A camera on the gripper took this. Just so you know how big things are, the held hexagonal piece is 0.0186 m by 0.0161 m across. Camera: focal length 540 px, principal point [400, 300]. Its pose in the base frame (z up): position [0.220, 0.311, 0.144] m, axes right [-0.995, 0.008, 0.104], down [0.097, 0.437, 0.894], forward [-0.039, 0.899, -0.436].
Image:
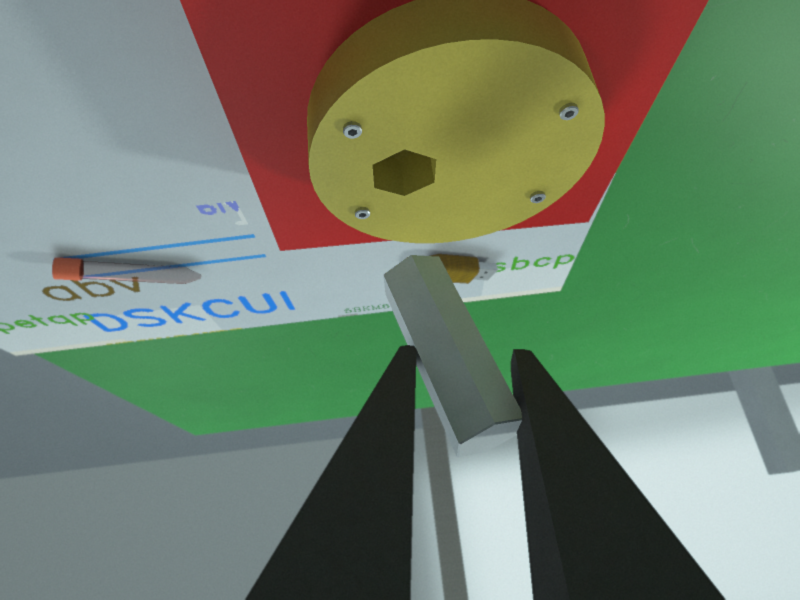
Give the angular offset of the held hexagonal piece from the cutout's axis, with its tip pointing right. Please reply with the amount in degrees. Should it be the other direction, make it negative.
-15
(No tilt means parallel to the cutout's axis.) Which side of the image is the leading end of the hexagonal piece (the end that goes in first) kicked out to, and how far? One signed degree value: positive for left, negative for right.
15°
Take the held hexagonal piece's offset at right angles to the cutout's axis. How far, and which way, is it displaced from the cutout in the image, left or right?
1.8 mm left
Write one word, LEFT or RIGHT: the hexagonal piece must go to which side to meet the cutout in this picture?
RIGHT
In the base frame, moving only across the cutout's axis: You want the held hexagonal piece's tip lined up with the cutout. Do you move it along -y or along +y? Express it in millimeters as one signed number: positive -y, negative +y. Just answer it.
13.9
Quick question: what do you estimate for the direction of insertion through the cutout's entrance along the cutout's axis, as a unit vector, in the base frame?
[0.00, 0.00, -1.00]
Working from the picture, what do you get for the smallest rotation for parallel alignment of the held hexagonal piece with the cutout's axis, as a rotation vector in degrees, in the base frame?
[-8, 15, 0]
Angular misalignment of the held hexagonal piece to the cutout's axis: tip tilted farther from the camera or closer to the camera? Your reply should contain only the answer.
Farther
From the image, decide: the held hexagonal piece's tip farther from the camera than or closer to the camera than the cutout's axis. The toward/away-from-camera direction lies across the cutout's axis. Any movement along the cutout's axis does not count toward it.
Farther
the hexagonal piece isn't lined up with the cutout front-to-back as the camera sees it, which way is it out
back, away from the camera
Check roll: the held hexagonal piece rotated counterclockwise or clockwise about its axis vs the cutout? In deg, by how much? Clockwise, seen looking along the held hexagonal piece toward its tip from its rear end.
0°
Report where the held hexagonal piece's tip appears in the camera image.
[411, 274]
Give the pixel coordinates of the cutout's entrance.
[404, 174]
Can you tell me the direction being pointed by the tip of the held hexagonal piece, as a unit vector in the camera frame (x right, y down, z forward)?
[-0.35, -0.77, 0.54]
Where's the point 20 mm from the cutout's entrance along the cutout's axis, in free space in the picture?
[412, 235]
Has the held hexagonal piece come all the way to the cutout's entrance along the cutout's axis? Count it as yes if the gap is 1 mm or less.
No
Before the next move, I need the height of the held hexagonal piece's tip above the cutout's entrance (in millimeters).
23.8 mm
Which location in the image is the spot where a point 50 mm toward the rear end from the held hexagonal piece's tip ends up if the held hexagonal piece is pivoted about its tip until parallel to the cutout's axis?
[435, 460]
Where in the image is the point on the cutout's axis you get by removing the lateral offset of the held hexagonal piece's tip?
[414, 248]
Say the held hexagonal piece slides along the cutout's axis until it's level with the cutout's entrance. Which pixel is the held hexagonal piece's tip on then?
[402, 204]
